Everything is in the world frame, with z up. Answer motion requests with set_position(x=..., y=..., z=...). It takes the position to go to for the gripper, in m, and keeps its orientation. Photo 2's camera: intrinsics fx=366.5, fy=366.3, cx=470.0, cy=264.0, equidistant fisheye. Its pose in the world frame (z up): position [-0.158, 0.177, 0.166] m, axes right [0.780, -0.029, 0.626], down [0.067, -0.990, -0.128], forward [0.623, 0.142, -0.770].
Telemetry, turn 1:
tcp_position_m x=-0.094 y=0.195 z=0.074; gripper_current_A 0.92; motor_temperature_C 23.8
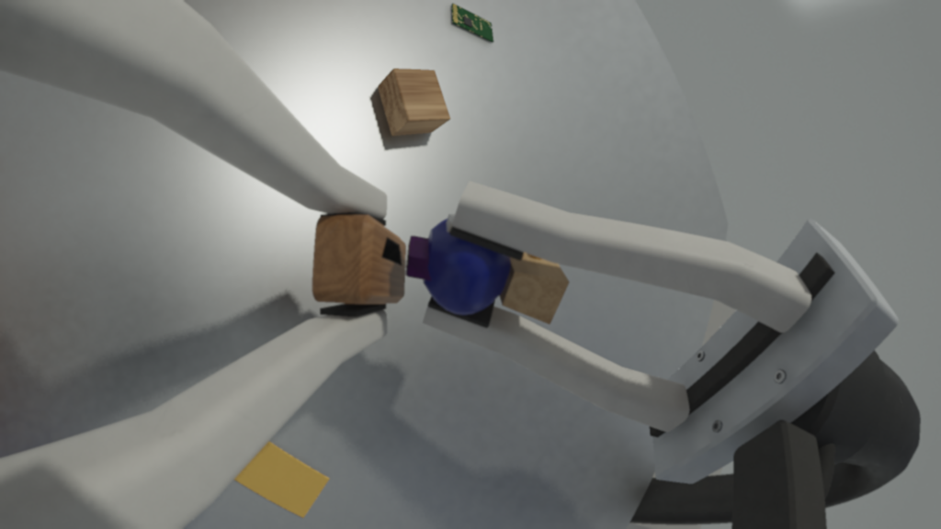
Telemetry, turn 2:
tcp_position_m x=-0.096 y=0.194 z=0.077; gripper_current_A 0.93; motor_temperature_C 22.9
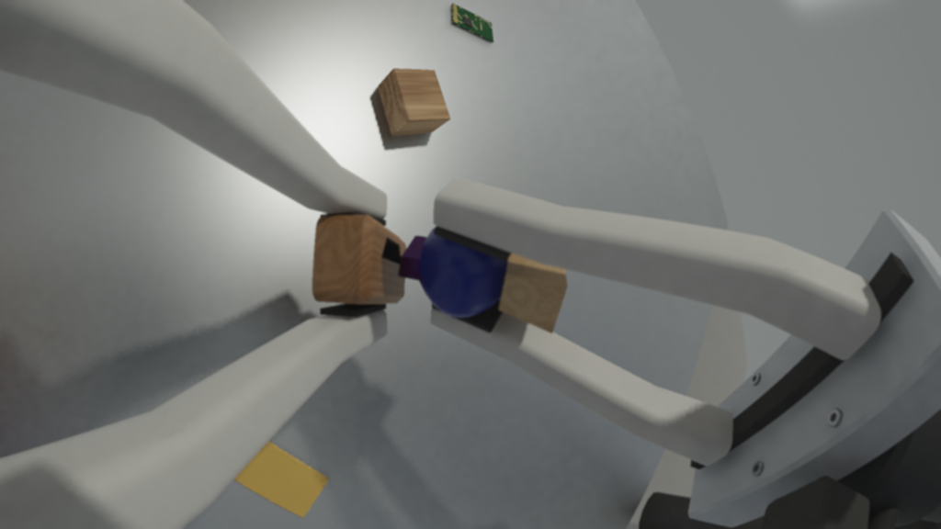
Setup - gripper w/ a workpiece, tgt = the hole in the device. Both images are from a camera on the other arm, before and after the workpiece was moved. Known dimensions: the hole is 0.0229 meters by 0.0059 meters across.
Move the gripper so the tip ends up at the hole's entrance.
set_position(x=-0.100, y=0.194, z=0.074)

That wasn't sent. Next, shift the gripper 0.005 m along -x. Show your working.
Now at x=-0.096 y=0.194 z=0.077
Move by x=-0.005 y=0.000 z=0.000
x: -0.096 - 0.005 = -0.101
y: 0.194 + 0.000 = 0.194
z: 0.077 + 0.000 = 0.077
=> set_position(x=-0.101, y=0.194, z=0.077)

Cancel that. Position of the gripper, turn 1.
x=-0.094 y=0.195 z=0.074
